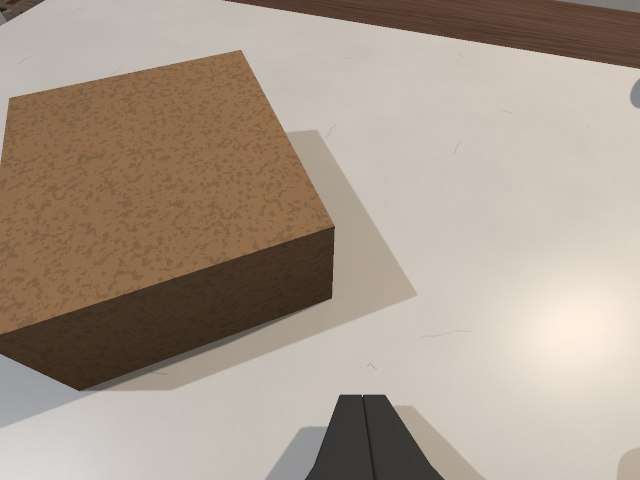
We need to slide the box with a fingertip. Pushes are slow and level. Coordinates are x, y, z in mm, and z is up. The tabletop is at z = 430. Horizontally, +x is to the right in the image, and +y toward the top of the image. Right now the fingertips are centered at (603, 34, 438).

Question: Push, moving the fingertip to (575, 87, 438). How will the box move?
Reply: It slides, and turns counterclockwise by about 10° (seen from above).

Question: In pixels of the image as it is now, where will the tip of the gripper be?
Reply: (270, 247)

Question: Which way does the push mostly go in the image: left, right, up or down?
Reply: up

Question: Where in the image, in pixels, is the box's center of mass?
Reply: (170, 198)

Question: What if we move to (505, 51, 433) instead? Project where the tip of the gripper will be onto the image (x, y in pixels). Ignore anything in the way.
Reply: (36, 354)
